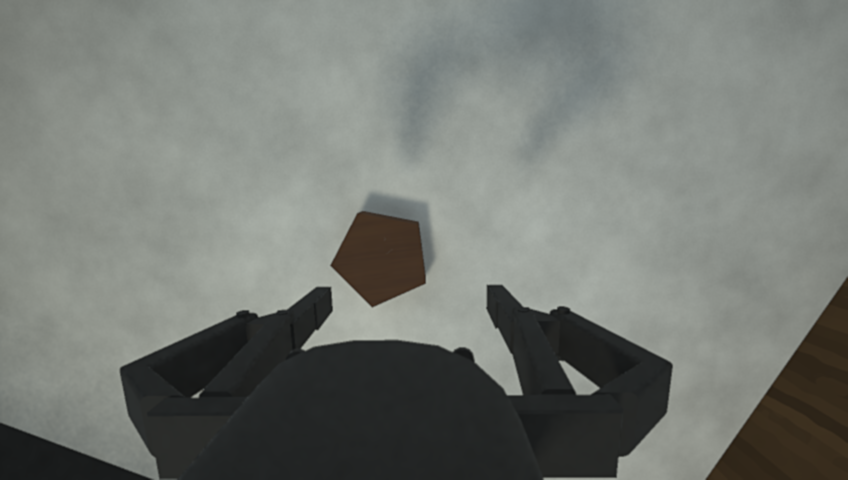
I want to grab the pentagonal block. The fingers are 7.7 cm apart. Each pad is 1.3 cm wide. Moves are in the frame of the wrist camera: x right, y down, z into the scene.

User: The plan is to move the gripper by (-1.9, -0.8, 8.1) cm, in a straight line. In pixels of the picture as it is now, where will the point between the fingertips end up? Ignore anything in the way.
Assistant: (388, 267)

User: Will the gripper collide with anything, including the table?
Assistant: No.
